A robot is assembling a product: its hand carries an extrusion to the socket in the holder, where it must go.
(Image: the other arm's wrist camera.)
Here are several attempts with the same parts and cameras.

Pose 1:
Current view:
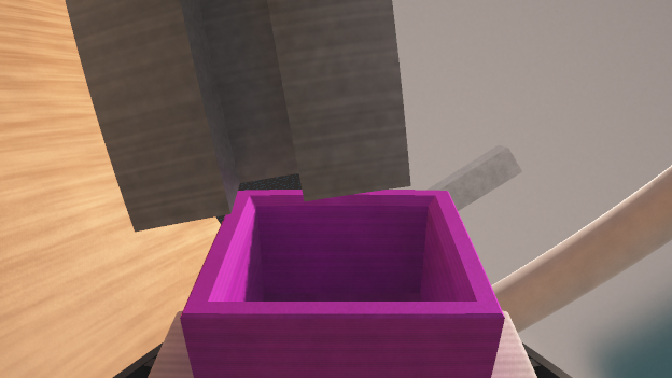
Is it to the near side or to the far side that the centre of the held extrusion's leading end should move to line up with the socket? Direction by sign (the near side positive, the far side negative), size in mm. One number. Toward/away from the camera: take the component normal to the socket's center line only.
-4
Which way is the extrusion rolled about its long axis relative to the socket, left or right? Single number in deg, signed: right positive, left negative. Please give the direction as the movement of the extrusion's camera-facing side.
3
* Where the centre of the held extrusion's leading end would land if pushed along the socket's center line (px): [281, 254]

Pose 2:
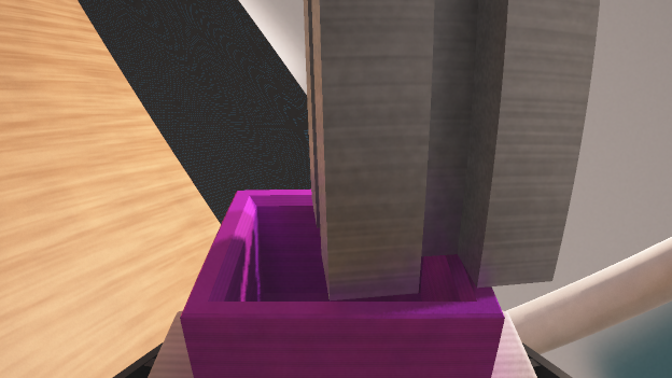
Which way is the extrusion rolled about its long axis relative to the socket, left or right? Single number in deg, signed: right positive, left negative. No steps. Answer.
7
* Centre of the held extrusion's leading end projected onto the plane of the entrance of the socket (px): [418, 238]

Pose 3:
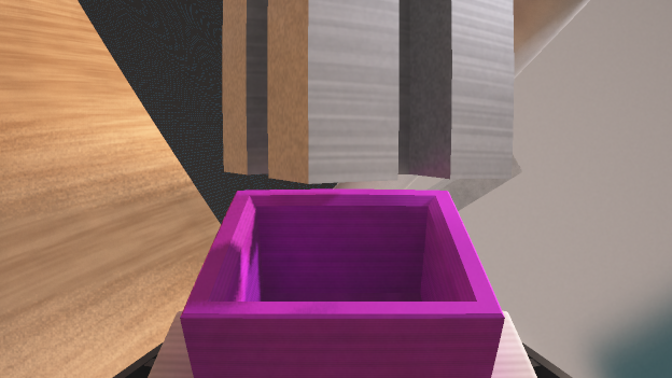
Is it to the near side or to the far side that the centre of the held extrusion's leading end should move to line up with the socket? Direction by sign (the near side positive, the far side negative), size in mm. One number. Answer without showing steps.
0
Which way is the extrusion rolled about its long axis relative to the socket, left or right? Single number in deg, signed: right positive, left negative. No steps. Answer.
30
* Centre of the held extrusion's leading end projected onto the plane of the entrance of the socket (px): [357, 237]

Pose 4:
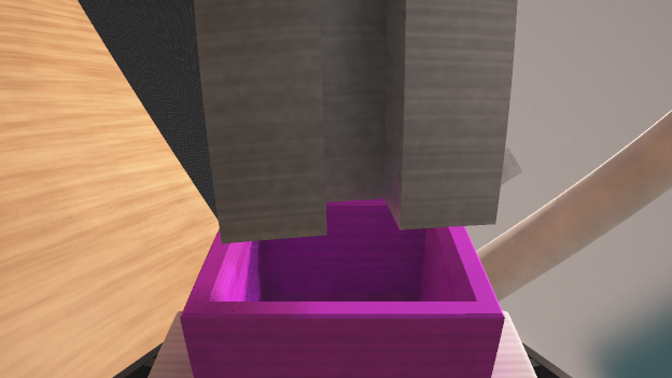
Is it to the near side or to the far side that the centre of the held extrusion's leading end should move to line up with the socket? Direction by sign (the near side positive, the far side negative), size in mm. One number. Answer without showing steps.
-5
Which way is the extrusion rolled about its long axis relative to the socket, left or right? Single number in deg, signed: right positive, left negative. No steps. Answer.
7
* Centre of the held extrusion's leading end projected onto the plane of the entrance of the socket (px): [344, 254]

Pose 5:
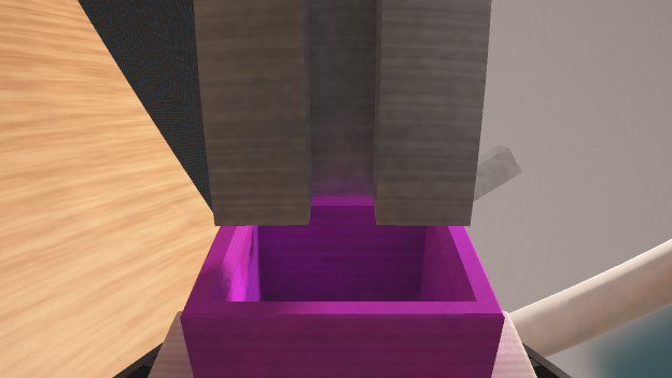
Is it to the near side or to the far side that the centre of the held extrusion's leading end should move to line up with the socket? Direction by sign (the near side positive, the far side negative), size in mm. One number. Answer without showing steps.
0
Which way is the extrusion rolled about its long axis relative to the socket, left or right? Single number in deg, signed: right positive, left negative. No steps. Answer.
0
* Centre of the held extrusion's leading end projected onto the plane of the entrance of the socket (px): [342, 237]

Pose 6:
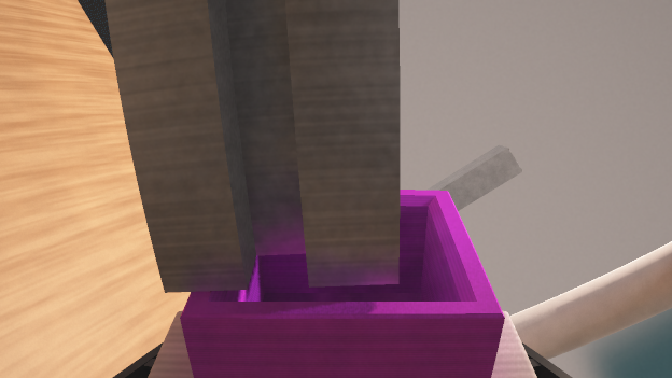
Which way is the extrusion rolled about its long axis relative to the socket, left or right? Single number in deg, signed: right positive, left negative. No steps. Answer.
0
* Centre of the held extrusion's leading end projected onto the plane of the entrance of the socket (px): [288, 238]

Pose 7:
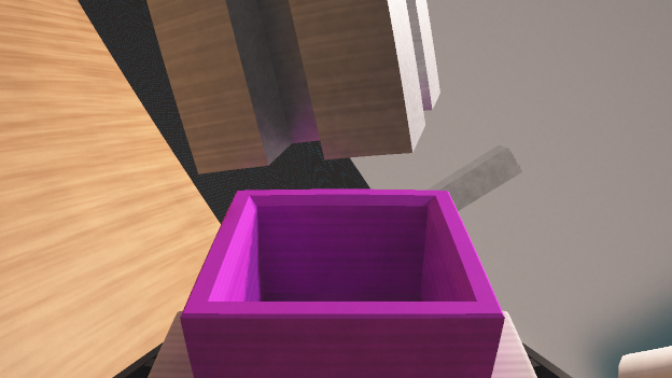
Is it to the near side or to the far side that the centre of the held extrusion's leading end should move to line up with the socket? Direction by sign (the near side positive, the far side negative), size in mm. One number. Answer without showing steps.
8
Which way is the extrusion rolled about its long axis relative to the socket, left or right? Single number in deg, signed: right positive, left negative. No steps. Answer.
-16
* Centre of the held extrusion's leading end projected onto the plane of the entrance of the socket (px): [331, 215]

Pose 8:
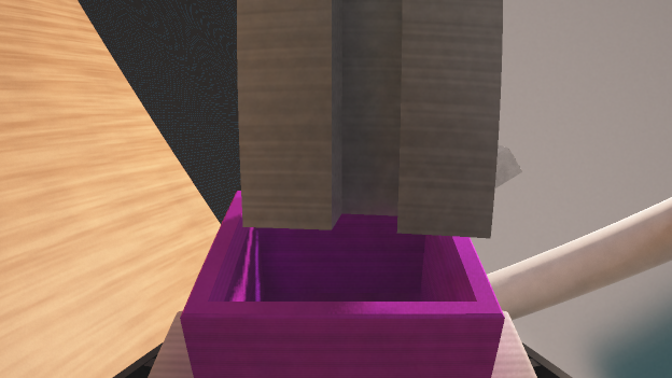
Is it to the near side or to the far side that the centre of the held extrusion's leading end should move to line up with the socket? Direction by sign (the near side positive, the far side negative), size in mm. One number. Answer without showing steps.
1
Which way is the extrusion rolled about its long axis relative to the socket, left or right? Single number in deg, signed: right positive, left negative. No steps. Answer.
-8
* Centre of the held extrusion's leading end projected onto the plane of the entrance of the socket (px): [373, 236]
